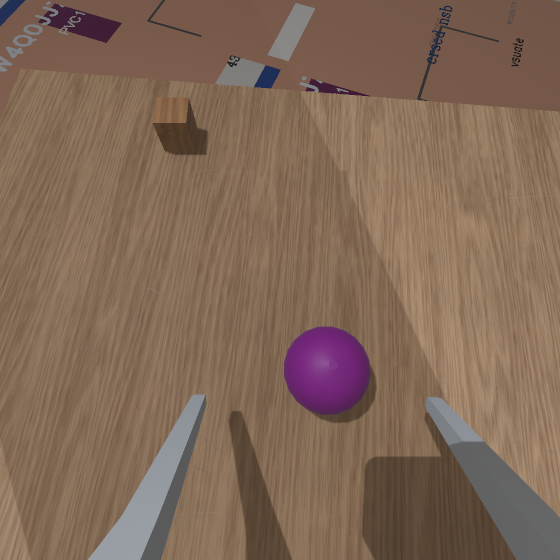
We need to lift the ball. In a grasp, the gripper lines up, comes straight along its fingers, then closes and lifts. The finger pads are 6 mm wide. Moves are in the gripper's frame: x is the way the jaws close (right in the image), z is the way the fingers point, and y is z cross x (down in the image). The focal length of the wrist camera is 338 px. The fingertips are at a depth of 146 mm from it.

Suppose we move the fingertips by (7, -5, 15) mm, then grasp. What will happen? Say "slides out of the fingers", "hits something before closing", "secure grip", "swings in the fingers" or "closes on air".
secure grip
